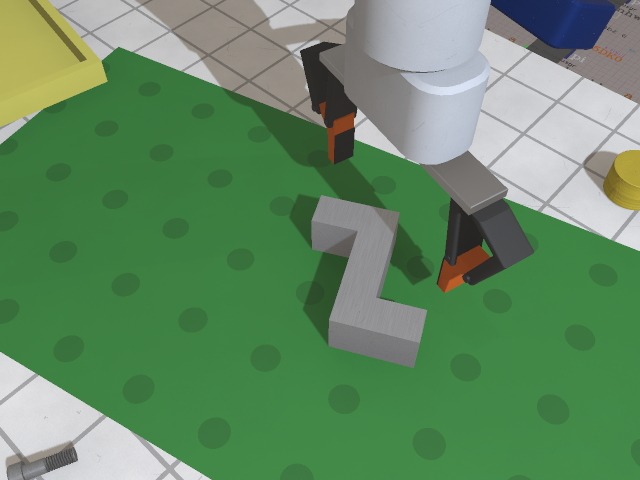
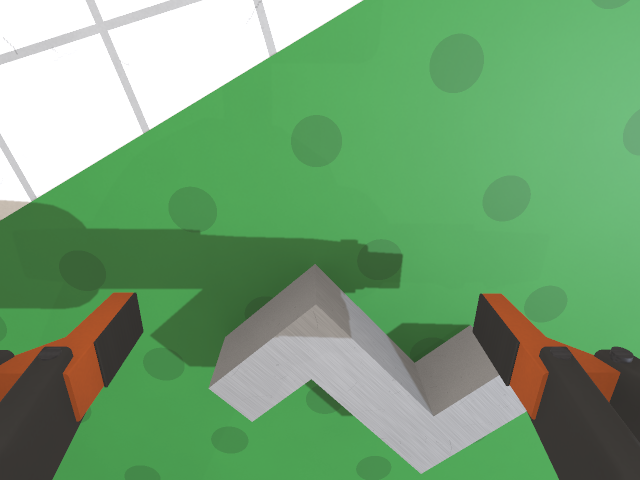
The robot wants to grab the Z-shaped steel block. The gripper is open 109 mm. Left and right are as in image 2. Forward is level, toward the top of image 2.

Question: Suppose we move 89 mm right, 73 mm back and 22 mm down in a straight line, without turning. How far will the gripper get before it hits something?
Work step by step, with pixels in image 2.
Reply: Path of the gripper's tip: [309, 312] to [509, 421]
Height above the table: 27 mm to 5 mm
After 31 mm, a finger hits the Z-shaped steel block at [220, 380].
Answer: About 31 mm
